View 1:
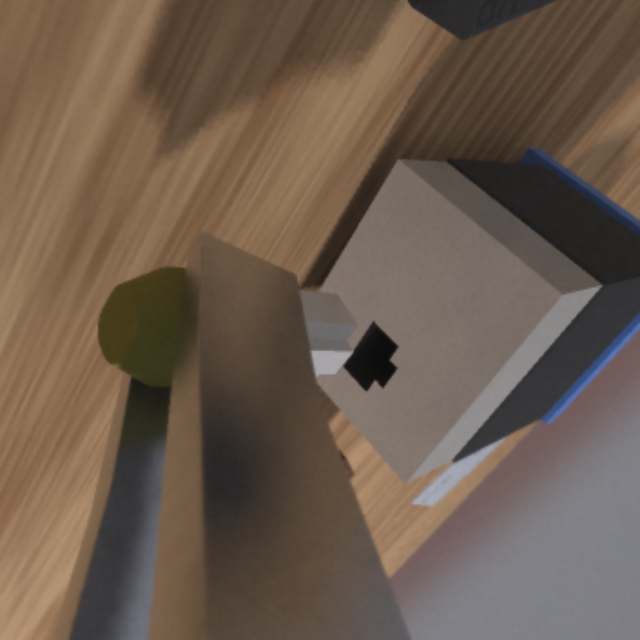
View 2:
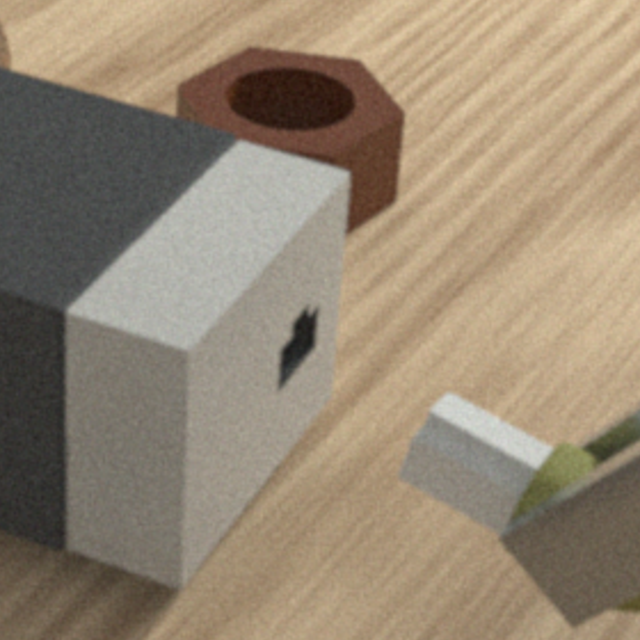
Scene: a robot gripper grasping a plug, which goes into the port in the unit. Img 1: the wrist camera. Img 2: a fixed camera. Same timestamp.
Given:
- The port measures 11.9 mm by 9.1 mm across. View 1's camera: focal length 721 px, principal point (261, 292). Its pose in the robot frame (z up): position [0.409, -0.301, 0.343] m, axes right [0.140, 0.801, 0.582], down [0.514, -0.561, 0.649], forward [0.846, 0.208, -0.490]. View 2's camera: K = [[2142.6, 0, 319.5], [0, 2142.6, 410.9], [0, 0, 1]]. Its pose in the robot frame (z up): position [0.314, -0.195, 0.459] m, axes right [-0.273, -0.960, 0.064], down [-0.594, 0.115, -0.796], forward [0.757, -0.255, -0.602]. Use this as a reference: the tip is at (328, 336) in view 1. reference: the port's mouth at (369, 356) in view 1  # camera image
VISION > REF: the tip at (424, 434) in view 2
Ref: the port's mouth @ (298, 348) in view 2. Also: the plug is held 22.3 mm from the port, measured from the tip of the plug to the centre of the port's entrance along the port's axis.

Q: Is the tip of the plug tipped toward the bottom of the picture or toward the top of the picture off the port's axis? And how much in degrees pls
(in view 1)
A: Down, 11°
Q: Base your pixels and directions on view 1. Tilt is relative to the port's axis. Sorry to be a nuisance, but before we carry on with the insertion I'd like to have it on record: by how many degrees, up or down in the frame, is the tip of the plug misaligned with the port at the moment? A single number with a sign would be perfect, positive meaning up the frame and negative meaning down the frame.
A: -11°
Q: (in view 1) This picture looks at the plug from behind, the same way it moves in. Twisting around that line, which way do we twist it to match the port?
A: Counterclockwise.
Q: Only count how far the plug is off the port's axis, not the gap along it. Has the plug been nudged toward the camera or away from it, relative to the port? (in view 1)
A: Toward it
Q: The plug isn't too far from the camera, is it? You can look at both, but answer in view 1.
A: No, it isn't.
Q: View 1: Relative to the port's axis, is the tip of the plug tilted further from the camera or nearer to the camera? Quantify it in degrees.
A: Nearer, 3°
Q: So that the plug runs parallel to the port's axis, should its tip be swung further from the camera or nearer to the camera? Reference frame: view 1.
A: Further
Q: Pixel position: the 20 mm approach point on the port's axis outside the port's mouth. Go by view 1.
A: (297, 376)
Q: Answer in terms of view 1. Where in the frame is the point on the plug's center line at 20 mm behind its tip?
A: (224, 330)
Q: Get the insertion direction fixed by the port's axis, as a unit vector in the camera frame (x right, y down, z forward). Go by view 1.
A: [0.70, -0.10, 0.71]
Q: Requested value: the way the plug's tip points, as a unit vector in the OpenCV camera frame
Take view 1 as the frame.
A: [0.77, 0.08, 0.64]
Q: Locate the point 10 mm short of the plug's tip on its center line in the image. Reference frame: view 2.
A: (495, 474)
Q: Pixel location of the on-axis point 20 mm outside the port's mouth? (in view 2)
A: (440, 393)
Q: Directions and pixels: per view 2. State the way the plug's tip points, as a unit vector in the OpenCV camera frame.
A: [-0.85, -0.47, 0.23]
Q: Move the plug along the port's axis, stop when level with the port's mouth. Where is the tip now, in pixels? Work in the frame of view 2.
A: (261, 382)
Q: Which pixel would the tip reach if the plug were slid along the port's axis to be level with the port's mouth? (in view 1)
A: (409, 318)
